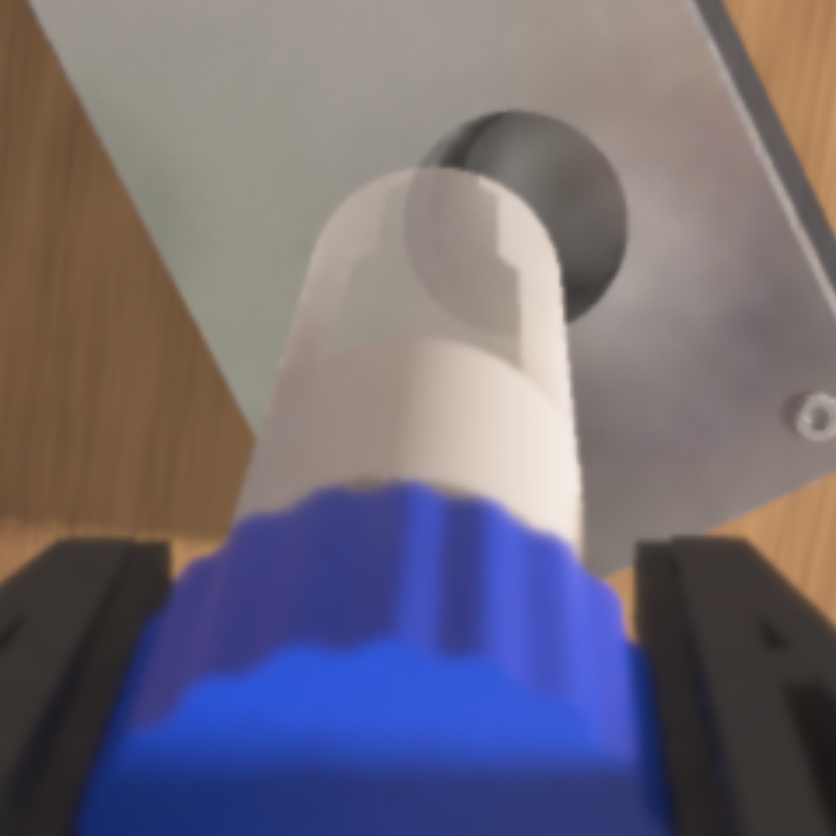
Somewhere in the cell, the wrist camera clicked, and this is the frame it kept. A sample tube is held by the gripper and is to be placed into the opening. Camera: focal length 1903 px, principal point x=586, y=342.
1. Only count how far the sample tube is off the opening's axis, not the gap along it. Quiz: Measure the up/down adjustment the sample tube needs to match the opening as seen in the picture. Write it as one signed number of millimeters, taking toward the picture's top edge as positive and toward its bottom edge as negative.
+2.4 mm
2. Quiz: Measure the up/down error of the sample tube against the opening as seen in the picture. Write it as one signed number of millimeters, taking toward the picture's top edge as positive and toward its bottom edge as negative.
-2.4 mm
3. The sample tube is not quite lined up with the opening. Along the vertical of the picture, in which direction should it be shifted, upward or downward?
Upward
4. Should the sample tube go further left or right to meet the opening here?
right
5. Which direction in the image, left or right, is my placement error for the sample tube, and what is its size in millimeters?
Left, 3.3 mm
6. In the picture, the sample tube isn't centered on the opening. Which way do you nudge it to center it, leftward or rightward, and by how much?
Rightward, 3.3 mm
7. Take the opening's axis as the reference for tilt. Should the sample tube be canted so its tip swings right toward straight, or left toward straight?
Right
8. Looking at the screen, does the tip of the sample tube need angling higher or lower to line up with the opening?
Lower
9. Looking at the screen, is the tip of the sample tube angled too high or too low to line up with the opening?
Too high
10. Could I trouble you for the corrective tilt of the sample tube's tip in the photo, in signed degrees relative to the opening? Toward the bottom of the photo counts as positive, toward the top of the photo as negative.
+12°
